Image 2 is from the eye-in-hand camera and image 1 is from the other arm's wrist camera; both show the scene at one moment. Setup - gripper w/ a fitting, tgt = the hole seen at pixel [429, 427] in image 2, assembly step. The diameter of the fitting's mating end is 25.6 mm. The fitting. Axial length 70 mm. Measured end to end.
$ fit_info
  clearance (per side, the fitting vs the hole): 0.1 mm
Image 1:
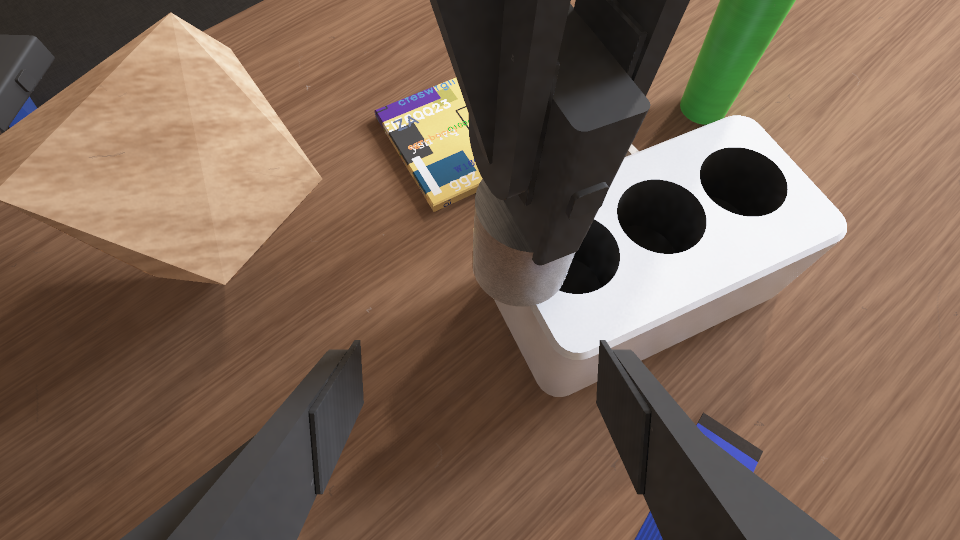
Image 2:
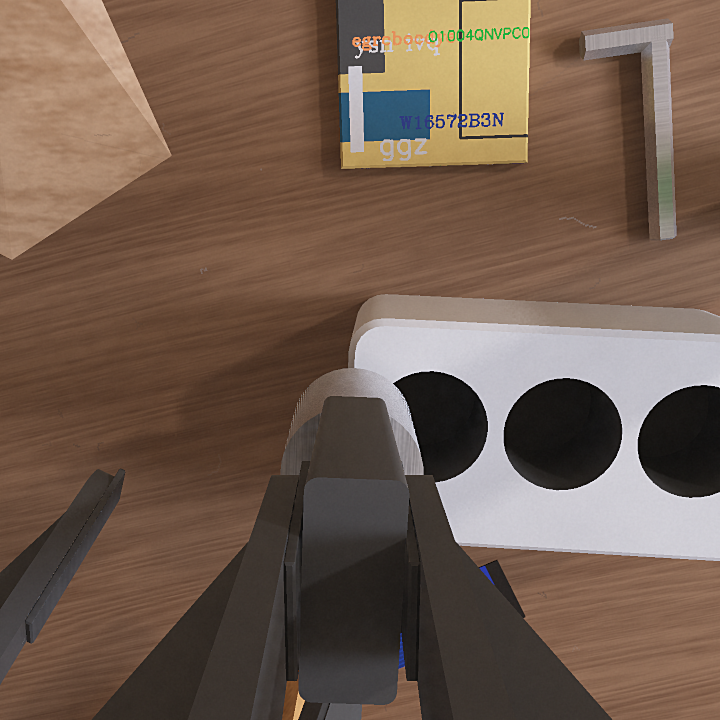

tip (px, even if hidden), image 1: [519, 265]
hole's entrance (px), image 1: [573, 252]
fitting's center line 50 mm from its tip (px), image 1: [545, 139]
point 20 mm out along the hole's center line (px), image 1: [585, 213]
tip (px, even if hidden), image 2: [352, 423]
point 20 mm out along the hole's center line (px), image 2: [434, 459]
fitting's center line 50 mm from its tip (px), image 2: [352, 525]
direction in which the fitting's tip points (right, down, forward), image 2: [0.00, -0.23, 0.97]
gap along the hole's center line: 3.8 mm
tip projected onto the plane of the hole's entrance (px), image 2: [352, 418]
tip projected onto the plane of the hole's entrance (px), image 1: [518, 271]

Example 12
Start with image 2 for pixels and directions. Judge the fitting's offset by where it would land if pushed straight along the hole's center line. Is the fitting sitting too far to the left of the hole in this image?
Yes

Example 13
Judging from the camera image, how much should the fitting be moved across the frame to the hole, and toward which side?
16.9 mm toward the right

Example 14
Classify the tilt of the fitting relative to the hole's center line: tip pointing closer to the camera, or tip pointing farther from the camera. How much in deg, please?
closer, 1°

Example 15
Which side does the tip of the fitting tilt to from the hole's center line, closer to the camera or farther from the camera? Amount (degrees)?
closer, 1°

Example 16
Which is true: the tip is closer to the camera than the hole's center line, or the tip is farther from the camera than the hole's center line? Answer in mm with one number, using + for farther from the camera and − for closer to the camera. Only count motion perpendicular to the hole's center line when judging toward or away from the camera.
-2.2

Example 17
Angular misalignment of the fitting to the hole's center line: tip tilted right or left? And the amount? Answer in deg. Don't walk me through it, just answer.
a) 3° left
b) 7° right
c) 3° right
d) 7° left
a

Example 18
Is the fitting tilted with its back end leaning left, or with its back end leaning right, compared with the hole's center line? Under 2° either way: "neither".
right

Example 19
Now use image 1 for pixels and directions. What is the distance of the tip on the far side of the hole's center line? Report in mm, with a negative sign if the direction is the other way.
-9.6

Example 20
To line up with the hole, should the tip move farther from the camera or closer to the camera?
farther

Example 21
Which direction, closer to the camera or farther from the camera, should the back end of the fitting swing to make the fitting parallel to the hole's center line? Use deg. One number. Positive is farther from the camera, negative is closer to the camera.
-1
